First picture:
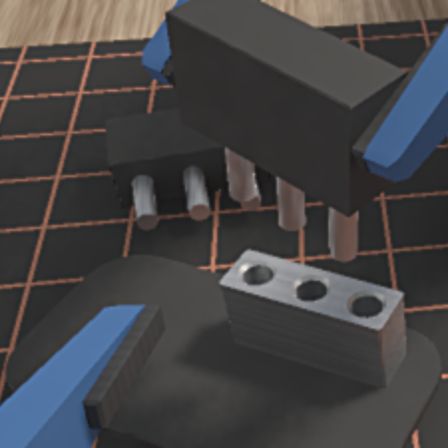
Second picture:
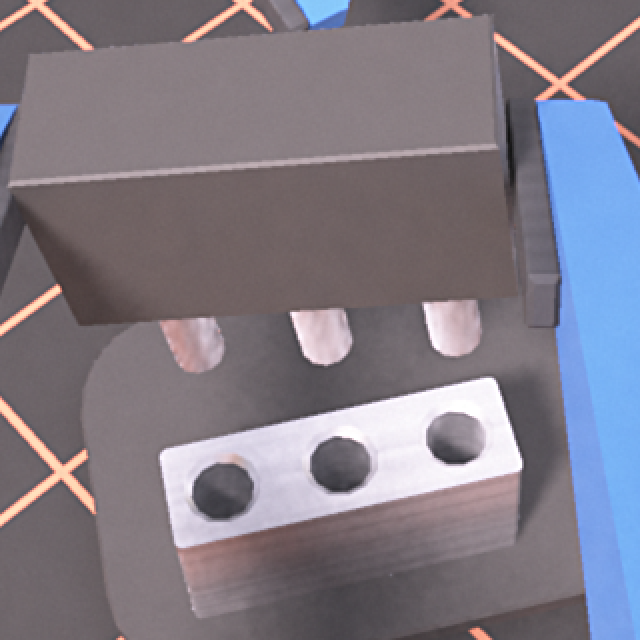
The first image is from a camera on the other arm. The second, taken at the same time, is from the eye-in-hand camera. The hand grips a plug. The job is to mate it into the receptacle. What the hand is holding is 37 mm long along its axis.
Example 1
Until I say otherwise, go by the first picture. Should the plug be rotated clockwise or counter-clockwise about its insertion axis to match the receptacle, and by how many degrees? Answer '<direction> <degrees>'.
counter-clockwise 13
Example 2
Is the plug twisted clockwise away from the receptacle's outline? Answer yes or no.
Yes
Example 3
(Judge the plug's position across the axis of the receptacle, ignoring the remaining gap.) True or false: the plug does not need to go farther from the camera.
False
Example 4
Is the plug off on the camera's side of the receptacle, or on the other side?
the camera's side
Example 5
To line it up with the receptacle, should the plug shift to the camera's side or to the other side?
the other side
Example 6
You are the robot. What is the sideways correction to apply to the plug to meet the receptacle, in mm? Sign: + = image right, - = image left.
+2 mm
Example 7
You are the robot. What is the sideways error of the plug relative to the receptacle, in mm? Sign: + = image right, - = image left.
-2 mm
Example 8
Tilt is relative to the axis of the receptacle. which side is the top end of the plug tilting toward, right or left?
right
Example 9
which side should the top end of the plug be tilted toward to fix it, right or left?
left
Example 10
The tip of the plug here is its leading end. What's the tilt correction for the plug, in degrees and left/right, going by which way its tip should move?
5° right
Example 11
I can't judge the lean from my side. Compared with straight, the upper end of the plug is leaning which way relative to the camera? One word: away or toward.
toward
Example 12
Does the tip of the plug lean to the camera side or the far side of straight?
It leans to the far side, by 3°.
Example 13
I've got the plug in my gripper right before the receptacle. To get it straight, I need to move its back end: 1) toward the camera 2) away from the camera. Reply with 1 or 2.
2
